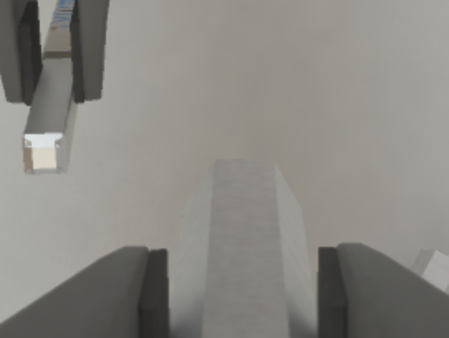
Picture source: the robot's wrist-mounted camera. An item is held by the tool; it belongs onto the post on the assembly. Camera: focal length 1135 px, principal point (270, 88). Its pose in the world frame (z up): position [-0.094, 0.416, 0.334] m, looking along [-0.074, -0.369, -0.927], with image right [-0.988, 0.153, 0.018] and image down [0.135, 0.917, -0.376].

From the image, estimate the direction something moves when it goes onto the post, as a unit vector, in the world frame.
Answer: [0.00, -0.64, -0.77]

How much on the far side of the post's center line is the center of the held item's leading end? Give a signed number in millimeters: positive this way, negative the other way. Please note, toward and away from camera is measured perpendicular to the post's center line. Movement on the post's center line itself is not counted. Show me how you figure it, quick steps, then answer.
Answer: Leading end at (242, 207), post at (44, 157)
Gap along the axis ≈ 22.2 mm
Pushed straight on, it lands at (229, 147)
Its miss has a component of 8.3 px towards the camera
Scale that way ≈ 6.36 px/mm
Offset = 8.3 / 6.36 = 1.3 mm
Answer: -1.3

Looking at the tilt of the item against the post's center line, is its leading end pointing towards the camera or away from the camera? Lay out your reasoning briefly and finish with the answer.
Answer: Leading end at (242, 207)
30 mm back along its center line: (243, 309)
If it were straight, that would be at (268, 320)
The difference has a component of 10.7 px towards the camera
At about 8.54 px/mm, that's 10.7 / 8.54 = 1.3 mm
Its tail end leans asin(1.3 / 30) = 2° that way, so its leading end points away from the camera
Answer: Away

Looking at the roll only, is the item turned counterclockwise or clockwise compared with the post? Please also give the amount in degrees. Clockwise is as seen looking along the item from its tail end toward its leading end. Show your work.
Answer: Across its leading end, its midline runs from (198, 229) to (287, 184)
Matched to the post, that would run from (191, 207) to (293, 206)
So it's rolled about 28° counterclockwise
Answer: Counterclockwise, 28°

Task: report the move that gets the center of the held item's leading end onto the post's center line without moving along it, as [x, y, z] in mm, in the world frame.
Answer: [27.1, -1.9, 1.6]

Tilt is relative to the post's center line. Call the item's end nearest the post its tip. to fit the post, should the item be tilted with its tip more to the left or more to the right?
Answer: left

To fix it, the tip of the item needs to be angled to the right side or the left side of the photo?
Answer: It needs to be angled to the left side.

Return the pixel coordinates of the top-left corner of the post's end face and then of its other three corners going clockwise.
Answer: (25, 141), (61, 140), (63, 173), (27, 174)

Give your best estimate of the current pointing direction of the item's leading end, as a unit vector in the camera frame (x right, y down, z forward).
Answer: [-0.03, -0.26, 0.97]
